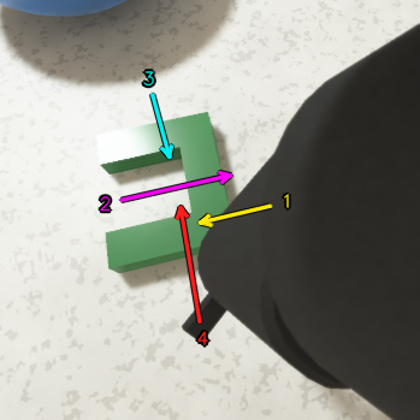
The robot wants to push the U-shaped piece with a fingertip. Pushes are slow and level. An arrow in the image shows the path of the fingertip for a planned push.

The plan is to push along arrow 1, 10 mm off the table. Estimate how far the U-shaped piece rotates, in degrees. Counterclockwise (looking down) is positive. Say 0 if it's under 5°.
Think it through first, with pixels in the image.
The push goes from [270, 206] to [200, 222].
In the image, it goes mostly left.
The center of mass is at [175, 186].
The push's line passes below the center of mass.
Pushing left, below the center of mass, turns it clockwise.
Answer: -20
